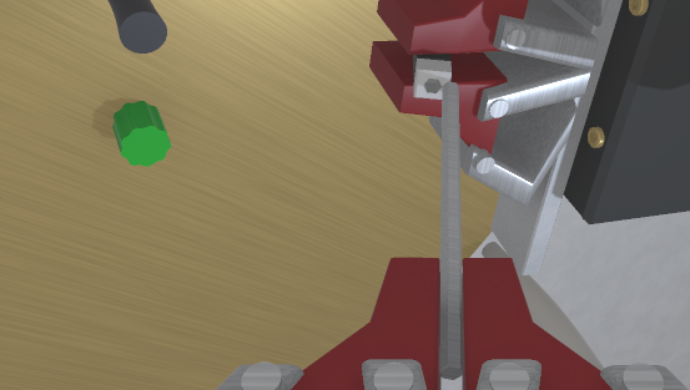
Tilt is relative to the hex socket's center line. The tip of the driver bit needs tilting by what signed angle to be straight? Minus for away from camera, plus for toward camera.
-6°
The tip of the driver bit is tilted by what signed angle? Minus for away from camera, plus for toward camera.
+6°
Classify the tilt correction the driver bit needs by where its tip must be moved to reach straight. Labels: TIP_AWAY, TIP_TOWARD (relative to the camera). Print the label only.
TIP_AWAY
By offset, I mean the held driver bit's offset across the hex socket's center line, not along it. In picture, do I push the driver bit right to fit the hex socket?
No
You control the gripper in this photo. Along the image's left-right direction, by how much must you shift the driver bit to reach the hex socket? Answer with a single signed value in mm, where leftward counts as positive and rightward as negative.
+3.5 mm
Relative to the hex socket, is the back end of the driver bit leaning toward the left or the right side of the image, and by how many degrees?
Toward the left side, 3 degrees
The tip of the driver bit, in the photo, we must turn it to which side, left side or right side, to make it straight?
left
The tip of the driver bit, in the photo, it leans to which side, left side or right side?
right
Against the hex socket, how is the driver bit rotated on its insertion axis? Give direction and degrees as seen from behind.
Clockwise 9°
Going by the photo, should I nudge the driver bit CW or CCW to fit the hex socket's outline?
Nudge it 9° CCW.
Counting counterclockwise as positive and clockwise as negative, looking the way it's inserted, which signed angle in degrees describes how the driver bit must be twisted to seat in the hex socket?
9°
